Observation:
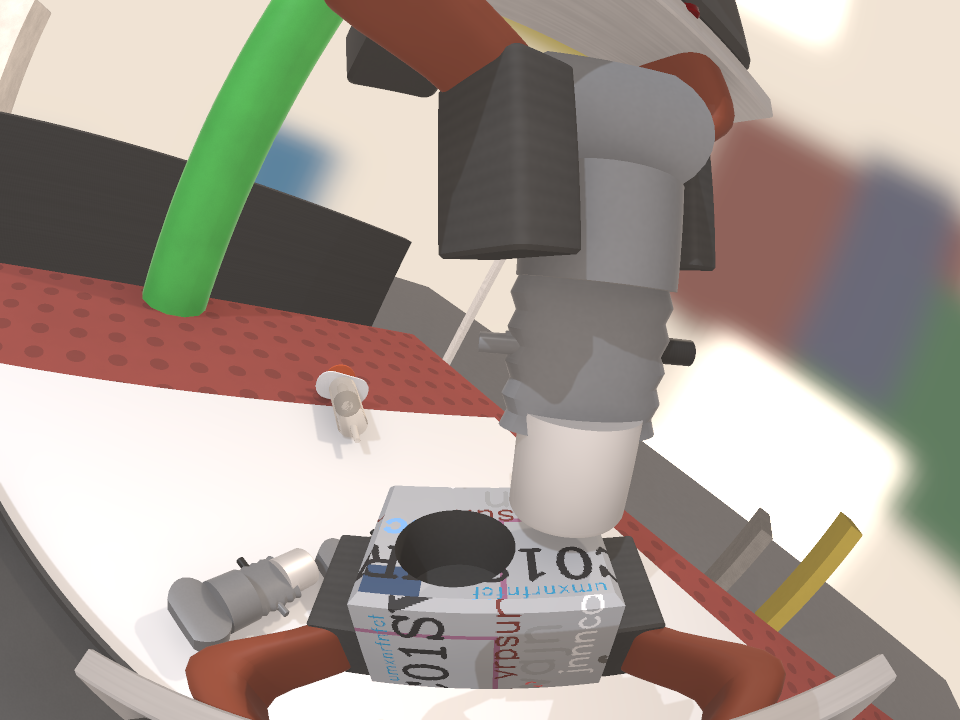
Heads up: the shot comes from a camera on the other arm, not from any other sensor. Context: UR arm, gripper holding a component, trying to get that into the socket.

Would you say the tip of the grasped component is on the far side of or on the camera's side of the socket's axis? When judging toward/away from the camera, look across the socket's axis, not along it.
Far side
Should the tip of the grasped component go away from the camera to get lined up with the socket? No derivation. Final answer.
No
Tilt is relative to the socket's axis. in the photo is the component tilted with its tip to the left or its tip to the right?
left
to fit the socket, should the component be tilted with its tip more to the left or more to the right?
right
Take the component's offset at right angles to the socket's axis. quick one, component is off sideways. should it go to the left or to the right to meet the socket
to the left
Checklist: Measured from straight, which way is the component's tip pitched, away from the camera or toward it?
The tip is pitched 5° toward the camera.
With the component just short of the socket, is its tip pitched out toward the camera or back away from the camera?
Out toward the camera
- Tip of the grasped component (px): x=565, y=507
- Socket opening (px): x=455, y=544
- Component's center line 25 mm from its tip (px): x=589, y=352
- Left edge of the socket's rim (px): x=396, y=539
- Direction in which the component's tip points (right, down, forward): [-0.08, 0.98, 0.19]
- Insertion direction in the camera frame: [0.00, 0.96, 0.27]
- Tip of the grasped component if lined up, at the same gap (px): x=453, y=519
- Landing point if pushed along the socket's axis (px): x=562, y=531
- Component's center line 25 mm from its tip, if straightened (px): x=579, y=355
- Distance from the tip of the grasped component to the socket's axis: 17.8 mm
